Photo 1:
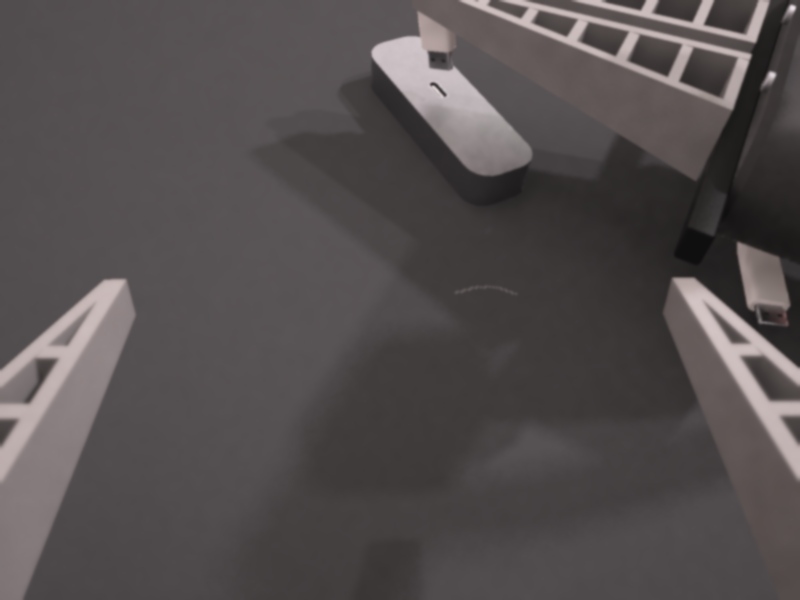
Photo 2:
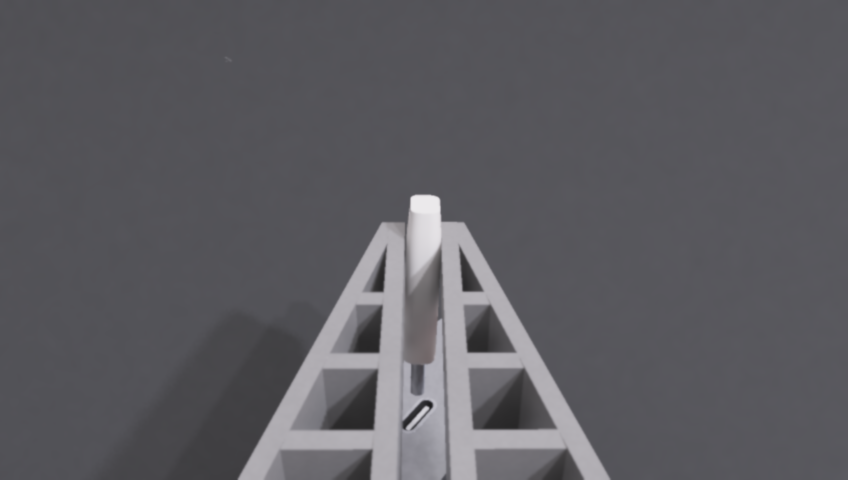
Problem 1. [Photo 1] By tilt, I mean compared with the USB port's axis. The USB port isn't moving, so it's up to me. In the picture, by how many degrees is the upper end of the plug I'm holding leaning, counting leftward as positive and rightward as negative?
12°
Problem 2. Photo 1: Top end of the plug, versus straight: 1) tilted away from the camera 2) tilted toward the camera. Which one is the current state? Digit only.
1
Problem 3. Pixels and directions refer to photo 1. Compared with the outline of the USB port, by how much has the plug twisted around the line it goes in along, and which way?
Anticlockwise, 35°.
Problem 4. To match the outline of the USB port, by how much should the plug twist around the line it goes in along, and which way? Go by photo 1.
Clockwise, 35°.
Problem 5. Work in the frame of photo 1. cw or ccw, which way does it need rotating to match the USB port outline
cw
